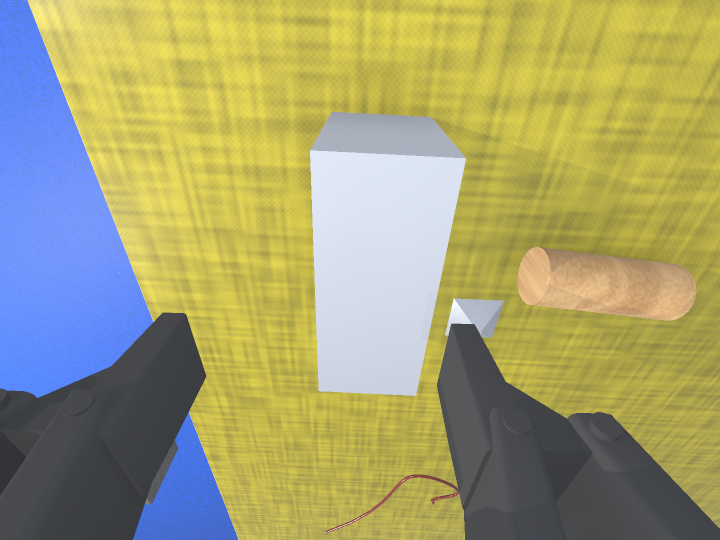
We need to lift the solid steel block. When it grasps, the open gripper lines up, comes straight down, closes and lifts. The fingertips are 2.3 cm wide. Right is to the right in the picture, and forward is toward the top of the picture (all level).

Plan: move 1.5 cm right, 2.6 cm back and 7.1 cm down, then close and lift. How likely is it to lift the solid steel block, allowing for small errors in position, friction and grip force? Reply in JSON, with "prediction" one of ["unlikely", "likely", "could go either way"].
{"prediction": "could go either way"}

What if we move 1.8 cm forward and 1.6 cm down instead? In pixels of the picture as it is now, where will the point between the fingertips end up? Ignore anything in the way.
(322, 261)

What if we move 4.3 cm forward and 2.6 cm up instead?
(272, 269)

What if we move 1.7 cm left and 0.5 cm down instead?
(258, 338)

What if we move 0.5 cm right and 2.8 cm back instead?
(341, 417)

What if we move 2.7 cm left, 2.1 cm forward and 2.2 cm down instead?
(230, 239)

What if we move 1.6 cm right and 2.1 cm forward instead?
(386, 288)

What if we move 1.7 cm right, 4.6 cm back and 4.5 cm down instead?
(377, 349)
